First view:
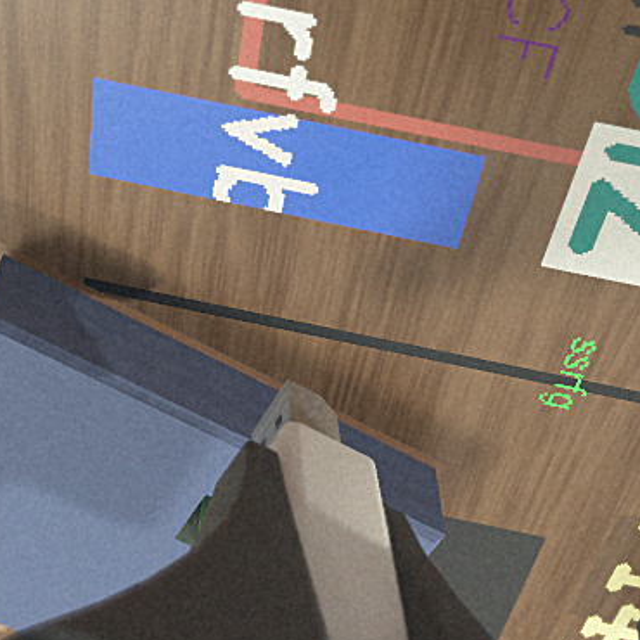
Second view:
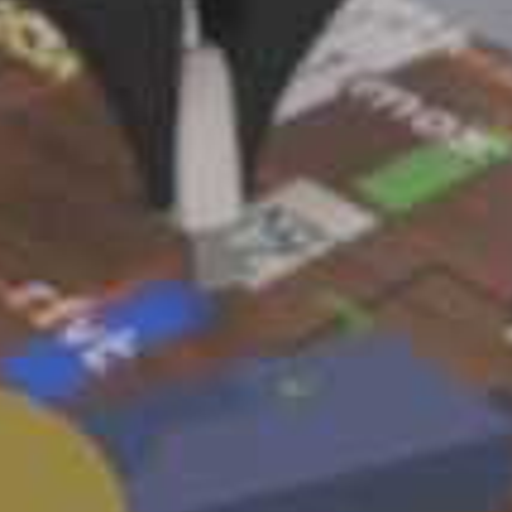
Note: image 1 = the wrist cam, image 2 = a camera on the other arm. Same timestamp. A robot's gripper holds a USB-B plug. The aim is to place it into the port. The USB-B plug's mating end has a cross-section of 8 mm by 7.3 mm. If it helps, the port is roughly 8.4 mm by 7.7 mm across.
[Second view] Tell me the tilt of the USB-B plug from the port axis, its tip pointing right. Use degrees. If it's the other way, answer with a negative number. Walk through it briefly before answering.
Tip at [210, 286]
30 mm back along its center line: [193, 123]
If it were straight, that would be at [201, 127]
The difference has a component of 7.6 px left
At about 5.63 px/mm, that's 7.6 / 5.63 = 1.3 mm
Its rear end leans asin(1.3 / 30) = 2° that way, so its tip points right
So: +2
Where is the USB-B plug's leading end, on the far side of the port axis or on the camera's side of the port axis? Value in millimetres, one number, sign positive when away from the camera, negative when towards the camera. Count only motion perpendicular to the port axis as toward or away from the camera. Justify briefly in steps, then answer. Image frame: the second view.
The second view: tip at [210, 286], port at [291, 385]
The first view: tip at [296, 418], port at [215, 528]
Let g be the gap along the axis, d the offset away from the second view's camera, and s the offset to the right in the second view
s ≈ -13.6 mm
In the second view it looks 18.3 mm out along the axis: 0.91 g + 0.42 d + 0.01 s = 18.3
In the first view it looks -12.3 mm out along the axis: 0.69 g - 0.49 d + 0.53 s = -12.3
Solving: g = 9.4 mm, d = 23.6 mm
So: +23.6
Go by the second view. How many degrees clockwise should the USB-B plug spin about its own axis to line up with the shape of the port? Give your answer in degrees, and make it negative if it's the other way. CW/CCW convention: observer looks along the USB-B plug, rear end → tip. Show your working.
Across its tip, its midline runs from [191, 290] to [228, 282]
Matched to the port, that would run from [191, 290] to [228, 282]
So it's rolled about 0°
So: 0
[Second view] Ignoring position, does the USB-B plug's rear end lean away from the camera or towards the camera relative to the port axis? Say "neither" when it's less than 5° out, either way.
away
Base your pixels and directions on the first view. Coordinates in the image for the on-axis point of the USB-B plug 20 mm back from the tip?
[306, 535]
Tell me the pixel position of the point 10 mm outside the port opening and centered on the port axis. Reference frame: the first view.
[209, 589]
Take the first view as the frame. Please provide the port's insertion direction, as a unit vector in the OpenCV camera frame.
[0.00, -0.36, 0.93]
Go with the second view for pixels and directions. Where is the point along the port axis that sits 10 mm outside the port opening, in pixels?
[289, 331]
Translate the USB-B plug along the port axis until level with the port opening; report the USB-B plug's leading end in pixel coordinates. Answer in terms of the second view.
[212, 334]
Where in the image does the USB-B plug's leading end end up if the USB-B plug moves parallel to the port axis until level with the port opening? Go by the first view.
[297, 368]
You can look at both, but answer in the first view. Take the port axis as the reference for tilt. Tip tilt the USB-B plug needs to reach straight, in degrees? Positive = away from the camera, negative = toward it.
-6°
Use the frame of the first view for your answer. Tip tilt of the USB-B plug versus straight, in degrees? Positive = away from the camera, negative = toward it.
+6°
